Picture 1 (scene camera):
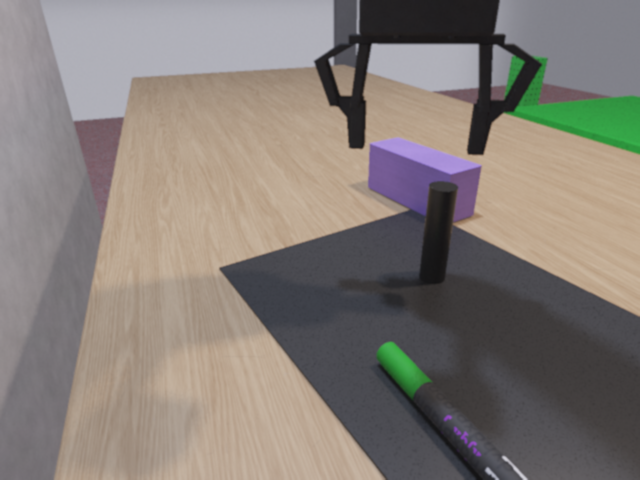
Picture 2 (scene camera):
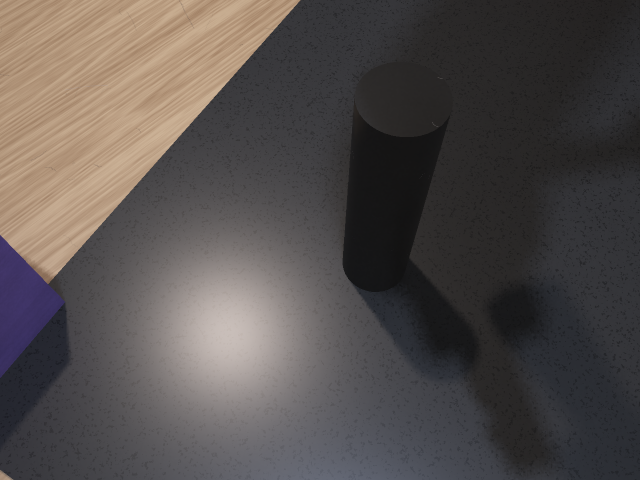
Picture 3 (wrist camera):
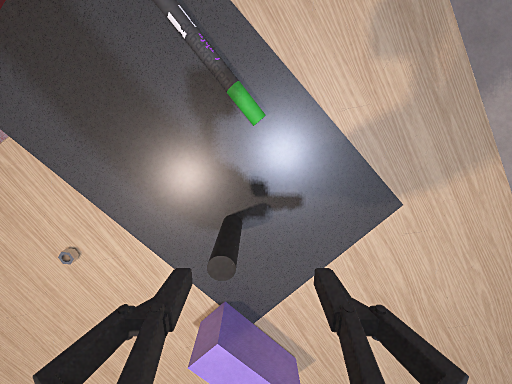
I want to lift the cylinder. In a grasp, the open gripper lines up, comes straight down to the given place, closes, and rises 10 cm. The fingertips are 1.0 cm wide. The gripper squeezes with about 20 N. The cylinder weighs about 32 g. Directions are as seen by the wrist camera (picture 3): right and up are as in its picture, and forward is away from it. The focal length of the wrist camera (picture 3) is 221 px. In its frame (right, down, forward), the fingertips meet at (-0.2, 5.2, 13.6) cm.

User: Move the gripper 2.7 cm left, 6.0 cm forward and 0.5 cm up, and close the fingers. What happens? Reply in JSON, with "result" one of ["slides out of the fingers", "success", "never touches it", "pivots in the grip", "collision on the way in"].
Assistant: {"result": "success"}

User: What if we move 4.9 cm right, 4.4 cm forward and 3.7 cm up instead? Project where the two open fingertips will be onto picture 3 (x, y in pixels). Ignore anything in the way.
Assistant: (267, 210) and (359, 211)

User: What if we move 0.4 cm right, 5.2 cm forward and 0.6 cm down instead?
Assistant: (214, 259) and (302, 260)

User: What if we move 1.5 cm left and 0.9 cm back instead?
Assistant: (160, 282) and (291, 282)

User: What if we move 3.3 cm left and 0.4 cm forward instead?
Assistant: (141, 274) and (259, 274)
